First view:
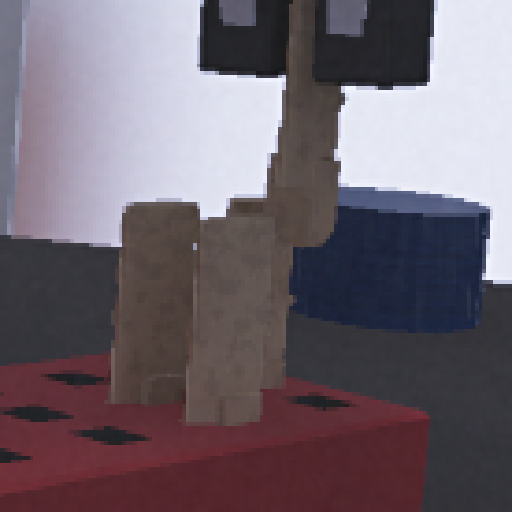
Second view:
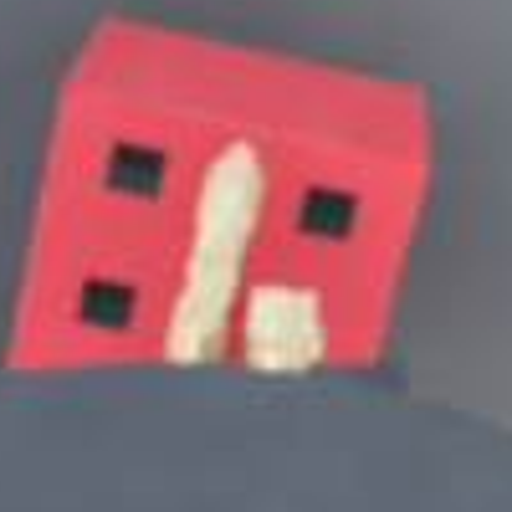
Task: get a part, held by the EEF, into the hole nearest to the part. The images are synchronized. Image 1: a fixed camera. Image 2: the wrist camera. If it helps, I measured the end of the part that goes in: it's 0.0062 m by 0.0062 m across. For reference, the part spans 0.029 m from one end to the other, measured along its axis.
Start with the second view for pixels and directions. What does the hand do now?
Turn the part 11 deg clockwise, as seen from its rear end. Move the part 3.7 mm right and 2.5 mm towards the camera. Then slide it straight in.

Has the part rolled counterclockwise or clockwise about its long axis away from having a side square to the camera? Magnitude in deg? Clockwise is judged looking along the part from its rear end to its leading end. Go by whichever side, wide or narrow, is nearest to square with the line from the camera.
2 deg counterclockwise
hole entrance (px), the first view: (320, 402)
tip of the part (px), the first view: (296, 243)
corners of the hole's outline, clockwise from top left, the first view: (281, 399), (315, 393), (358, 404), (324, 410)
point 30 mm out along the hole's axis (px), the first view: (344, 144)
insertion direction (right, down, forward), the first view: [-0.08, 0.99, 0.14]
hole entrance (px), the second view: (327, 212)
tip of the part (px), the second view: (283, 310)
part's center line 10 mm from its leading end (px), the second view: (279, 363)
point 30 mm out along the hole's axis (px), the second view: (317, 354)
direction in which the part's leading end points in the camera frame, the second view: [-0.05, -0.30, 0.95]
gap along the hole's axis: 18.2 mm
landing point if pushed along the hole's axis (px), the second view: (293, 229)
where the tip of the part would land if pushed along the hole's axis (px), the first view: (281, 398)

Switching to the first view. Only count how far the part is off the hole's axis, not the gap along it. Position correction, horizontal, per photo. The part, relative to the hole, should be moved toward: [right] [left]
Right

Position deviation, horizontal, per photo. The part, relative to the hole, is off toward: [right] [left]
Left
